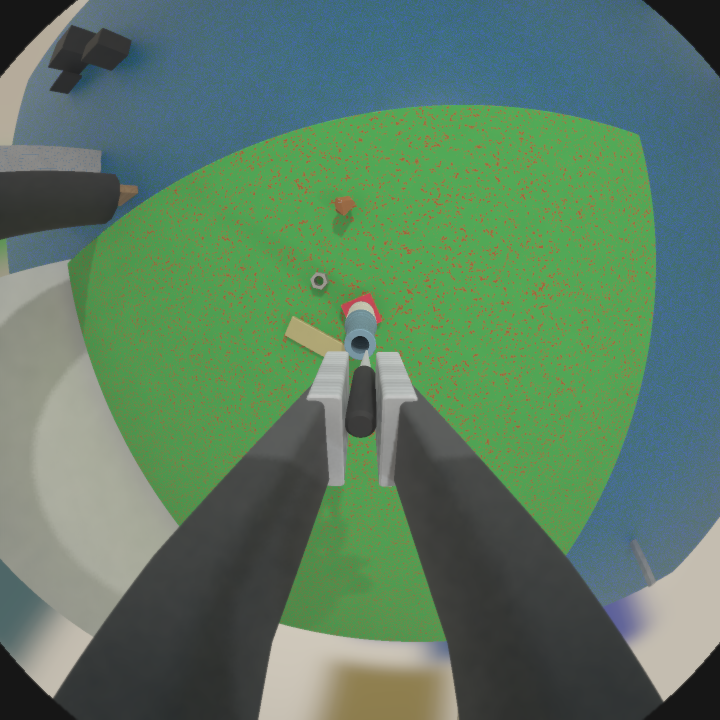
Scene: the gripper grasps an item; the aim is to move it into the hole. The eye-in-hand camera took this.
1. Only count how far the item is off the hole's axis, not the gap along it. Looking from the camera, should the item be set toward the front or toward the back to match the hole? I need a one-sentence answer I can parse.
It should be set toward the front.
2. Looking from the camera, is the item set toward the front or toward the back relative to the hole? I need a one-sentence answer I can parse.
It is set toward the back.
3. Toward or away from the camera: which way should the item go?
Toward the camera
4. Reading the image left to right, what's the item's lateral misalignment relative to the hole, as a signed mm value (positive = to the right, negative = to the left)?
+3.0 mm
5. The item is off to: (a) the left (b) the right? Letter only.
b
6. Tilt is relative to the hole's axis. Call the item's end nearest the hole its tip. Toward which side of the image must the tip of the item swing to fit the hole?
Left
